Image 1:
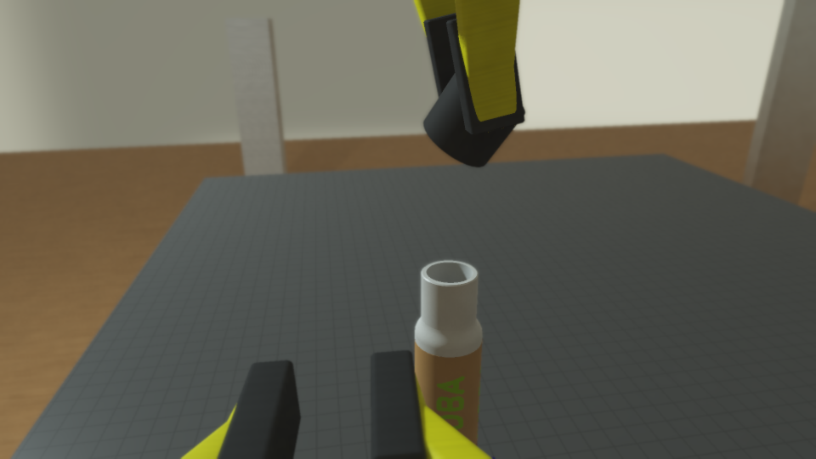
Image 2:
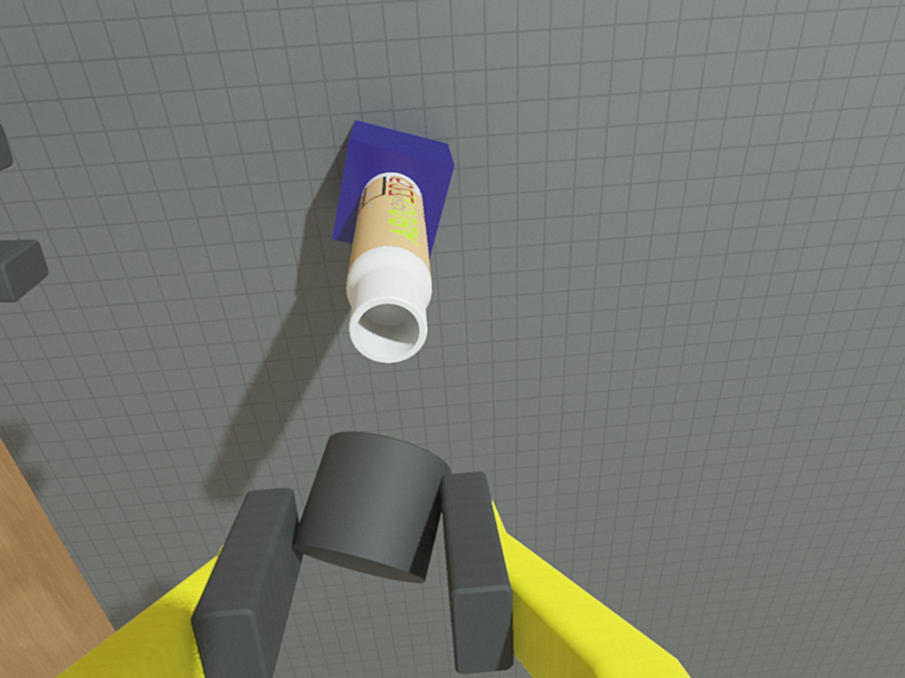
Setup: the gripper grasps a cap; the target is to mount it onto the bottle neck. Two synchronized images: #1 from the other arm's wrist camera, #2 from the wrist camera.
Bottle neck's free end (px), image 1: (449, 272)
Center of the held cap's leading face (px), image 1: (455, 142)
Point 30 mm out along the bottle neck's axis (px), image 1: (451, 195)
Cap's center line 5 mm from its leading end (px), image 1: (463, 130)
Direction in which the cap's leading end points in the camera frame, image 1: [-0.51, 0.68, 0.53]
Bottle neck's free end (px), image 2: (388, 331)
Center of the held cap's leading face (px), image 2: (389, 456)
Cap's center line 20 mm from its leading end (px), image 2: (360, 556)
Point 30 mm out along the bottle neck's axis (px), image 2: (386, 397)
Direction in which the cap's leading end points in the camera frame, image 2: [0.22, -0.86, 0.47]
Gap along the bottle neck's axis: 48 mm
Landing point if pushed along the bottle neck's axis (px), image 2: (391, 334)
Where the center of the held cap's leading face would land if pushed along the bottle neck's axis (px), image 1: (452, 270)
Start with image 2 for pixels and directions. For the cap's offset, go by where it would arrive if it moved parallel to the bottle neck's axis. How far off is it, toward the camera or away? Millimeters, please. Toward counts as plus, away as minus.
-1 mm
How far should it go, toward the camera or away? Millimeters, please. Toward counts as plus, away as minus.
+1 mm
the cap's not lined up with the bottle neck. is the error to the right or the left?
to the right
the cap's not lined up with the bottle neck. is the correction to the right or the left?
to the left
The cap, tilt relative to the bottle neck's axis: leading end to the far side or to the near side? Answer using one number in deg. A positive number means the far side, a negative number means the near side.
-31.6
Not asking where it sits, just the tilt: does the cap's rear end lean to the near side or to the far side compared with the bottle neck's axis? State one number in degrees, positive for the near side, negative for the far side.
-31.6
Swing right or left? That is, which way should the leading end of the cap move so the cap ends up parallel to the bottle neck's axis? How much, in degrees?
Left, 14.6°
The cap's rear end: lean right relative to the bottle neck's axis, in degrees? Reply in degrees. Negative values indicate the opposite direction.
-14.6
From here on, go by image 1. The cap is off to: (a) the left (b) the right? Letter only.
b
